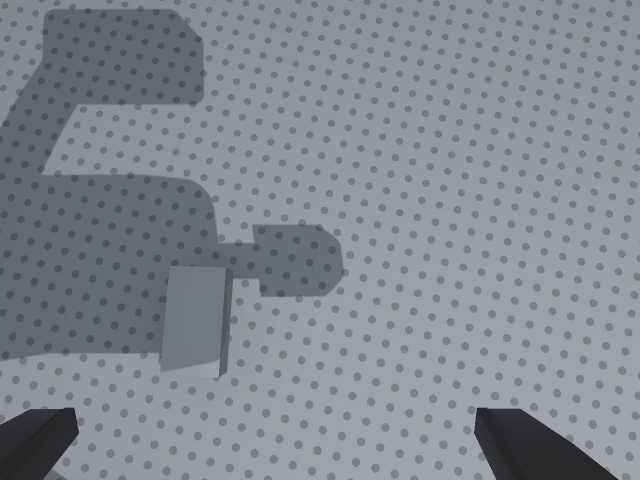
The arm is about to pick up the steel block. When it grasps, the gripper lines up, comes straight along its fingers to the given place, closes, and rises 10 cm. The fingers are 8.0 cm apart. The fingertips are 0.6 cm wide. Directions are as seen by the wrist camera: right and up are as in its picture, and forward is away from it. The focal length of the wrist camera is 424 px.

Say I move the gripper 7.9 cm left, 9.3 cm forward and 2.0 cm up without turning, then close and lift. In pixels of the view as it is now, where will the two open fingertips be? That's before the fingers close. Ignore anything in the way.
(16, 277) and (205, 277)

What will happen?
A finger hits the steel block on the way in.

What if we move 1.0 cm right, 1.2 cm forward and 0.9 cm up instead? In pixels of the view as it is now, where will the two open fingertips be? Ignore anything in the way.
(149, 359) and (497, 358)

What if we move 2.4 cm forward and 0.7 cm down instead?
(130, 407) and (440, 406)
